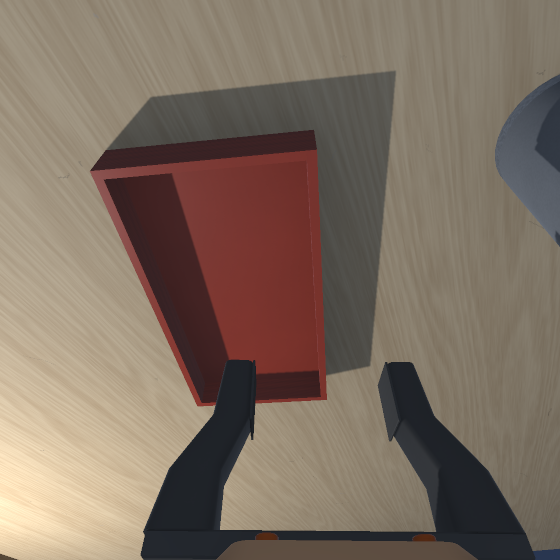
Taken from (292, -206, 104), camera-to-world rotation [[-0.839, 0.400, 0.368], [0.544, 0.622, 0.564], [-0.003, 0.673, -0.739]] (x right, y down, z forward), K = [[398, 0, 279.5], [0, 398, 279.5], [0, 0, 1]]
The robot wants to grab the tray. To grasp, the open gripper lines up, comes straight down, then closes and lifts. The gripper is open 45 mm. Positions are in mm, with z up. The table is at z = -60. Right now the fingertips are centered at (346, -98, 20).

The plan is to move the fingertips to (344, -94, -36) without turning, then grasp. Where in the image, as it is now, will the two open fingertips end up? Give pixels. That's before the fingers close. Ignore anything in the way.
(269, 272) and (365, 274)

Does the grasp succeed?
No.

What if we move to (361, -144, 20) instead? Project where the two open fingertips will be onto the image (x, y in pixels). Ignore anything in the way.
(131, 313) and (277, 315)

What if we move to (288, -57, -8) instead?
(429, 318) and (537, 320)
